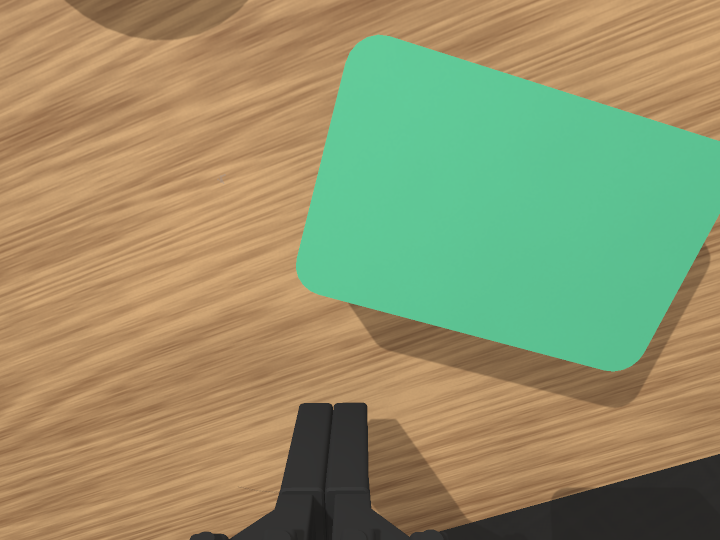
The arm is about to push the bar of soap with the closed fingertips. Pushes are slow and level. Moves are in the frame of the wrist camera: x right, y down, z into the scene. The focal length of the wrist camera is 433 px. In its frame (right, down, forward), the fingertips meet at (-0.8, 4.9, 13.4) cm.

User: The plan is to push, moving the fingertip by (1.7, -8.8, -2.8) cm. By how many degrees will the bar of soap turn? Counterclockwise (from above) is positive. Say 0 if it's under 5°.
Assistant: -49

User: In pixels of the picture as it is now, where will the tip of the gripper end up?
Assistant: (397, 109)

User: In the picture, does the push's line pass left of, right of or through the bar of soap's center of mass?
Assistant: Left of it
